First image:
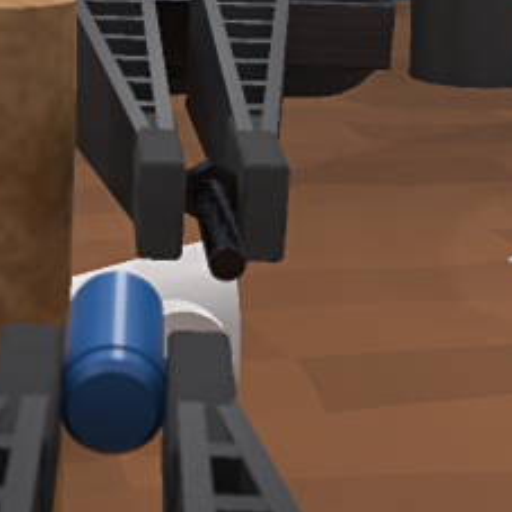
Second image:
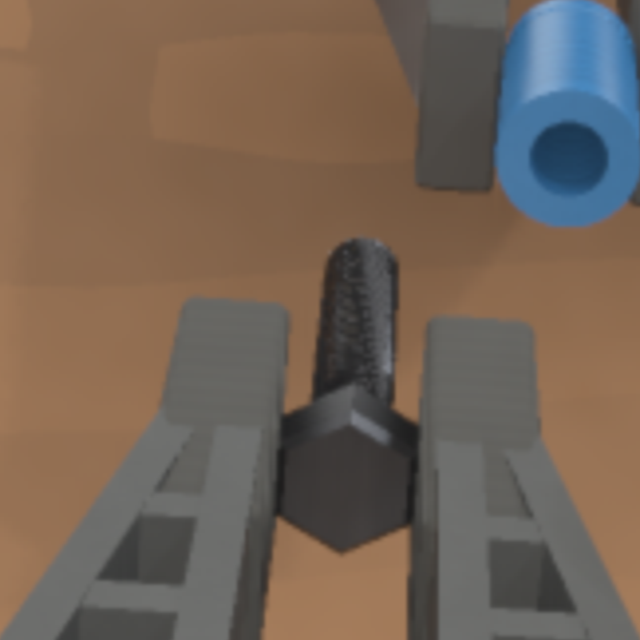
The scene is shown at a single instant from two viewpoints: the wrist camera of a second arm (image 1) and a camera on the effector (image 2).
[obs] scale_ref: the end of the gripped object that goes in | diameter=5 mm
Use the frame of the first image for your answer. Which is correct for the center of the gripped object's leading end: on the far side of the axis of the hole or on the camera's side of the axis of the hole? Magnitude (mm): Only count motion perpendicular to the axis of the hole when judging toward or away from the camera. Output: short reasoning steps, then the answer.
The first image: tip at (227, 264), hole at (116, 314)
The second image: tip at (361, 270), hole at (568, 159)
Let g be the gap along the axis, d the offset away from the first image's camera, and s the offset to the right in the first image
s ≈ 13.2 mm
In the first image it looks 6.8 mm out along the axis: 0.39 g - 0.92 d + 0.09 s = 6.8
In the second image it looks 7.3 mm out along the axis: 0.34 g + 0.93 d - 0.16 s = 7.3
Solving: g = 20.5 mm, d = 2.6 mm
Answer: Far side, 2.6 mm

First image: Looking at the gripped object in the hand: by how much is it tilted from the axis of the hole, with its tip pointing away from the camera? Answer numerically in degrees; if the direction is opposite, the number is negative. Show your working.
Tip at (227, 264)
30 mm back along its center line: (207, 189)
If it were straight, that would be at (217, 187)
The difference has a component of 0.9 px away from the camera
At about 6.69 px/mm, that's 0.9 / 6.69 = 0.1 mm
Its back end leans asin(0.1 / 30) = 0° that way
Answer: 0
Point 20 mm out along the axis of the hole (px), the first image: (119, 250)
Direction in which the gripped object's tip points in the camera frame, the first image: [0.06, 0.36, -0.93]
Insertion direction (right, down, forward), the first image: [0.02, 0.36, -0.93]
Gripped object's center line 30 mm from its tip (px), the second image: (346, 480)
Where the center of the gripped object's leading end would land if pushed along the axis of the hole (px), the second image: (382, 162)
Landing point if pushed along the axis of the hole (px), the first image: (236, 331)
